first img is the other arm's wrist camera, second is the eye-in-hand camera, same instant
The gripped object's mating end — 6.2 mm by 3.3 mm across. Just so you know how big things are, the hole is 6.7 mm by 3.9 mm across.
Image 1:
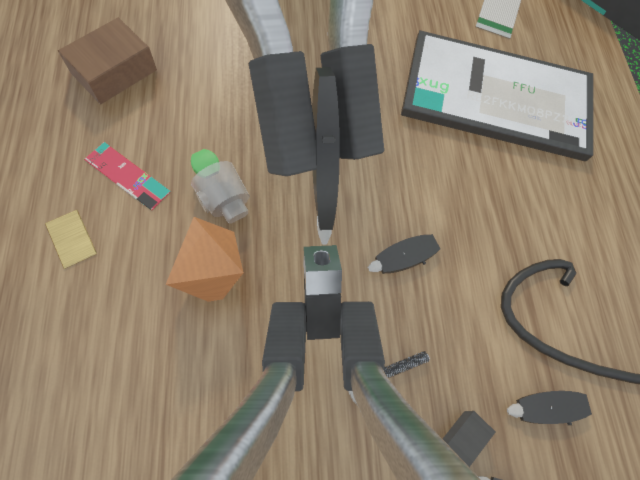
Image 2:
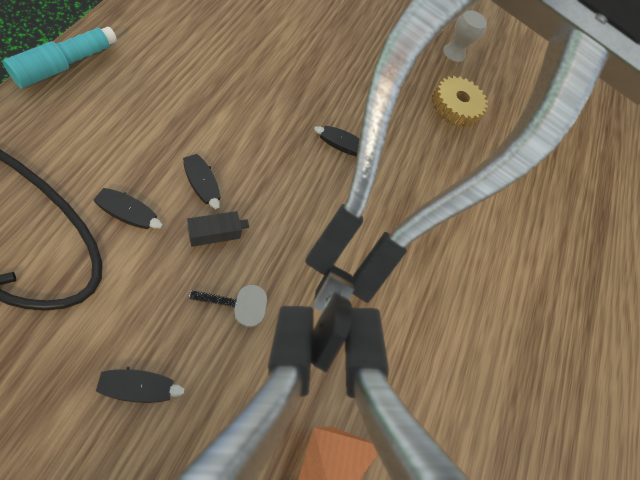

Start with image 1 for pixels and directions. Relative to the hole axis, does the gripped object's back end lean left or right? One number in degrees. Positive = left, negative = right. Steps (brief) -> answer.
Leading end at (324, 241)
30 mm back along its center line: (324, 127)
If it were straight, that would be at (324, 127)
The difference has a component of 0.1 px left
At about 4.48 px/mm, that's 0.1 / 4.48 = 0.0 mm
Its back end leans asin(0.0 / 30) = 0° that way
Answer: 0

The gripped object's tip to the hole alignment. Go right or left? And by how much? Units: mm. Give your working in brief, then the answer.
Leading end at (324, 241), hole at (321, 257)
Gap along the axis ≈ 4.5 mm
Pushed straight in, it lands at (324, 256)
Its miss has a component of 2.2 px right
Scale that way ≈ 3.82 px/mm
Offset = 2.2 / 3.82 = 0.6 mm
Answer: 0.6 mm left

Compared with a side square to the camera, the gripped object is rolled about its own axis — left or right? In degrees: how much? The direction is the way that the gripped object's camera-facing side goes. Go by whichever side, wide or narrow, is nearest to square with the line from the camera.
6 degrees right

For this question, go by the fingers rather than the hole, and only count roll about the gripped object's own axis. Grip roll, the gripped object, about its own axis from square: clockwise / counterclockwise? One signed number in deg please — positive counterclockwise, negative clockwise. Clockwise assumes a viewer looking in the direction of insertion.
-27

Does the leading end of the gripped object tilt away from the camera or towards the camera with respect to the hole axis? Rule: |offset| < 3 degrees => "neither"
neither

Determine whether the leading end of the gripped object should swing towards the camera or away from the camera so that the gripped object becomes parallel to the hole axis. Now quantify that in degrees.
0 degrees
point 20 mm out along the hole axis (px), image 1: (322, 187)
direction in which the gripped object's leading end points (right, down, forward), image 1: [0.00, 0.86, 0.52]
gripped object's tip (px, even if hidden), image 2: (331, 302)
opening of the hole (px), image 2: (333, 298)
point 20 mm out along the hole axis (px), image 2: (333, 316)
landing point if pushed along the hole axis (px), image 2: (331, 298)

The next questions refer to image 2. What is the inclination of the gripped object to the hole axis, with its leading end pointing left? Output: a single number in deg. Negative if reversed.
0
